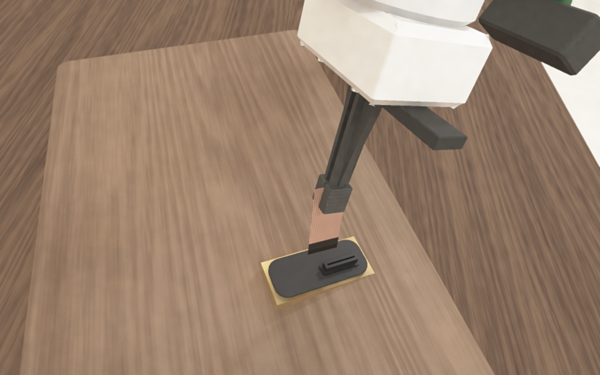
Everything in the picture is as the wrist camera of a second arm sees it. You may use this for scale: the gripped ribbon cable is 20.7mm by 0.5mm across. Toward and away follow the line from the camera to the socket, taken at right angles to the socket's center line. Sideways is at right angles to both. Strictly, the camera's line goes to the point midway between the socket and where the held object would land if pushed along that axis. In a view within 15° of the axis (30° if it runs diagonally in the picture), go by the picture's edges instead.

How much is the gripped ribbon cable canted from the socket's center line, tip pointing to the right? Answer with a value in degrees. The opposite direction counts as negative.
7.6

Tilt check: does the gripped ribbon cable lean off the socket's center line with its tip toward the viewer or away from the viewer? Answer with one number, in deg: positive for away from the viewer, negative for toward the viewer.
-7.4

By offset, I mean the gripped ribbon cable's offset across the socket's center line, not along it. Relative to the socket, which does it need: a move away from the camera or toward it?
away

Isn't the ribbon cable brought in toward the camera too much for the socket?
Yes

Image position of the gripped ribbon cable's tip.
(322, 250)

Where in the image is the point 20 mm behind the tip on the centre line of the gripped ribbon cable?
(325, 229)

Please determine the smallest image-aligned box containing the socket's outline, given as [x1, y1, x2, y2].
[327, 255, 354, 265]

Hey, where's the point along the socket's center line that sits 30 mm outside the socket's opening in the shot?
(351, 236)

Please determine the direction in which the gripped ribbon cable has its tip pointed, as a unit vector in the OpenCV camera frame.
[-0.06, 0.77, 0.63]

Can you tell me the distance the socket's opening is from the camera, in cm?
28.3 cm

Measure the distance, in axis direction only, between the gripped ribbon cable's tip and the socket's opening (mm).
17.2

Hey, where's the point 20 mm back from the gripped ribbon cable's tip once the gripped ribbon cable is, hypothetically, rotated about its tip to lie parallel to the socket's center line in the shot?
(328, 233)

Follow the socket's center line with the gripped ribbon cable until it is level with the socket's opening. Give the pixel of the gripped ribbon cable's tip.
(317, 264)
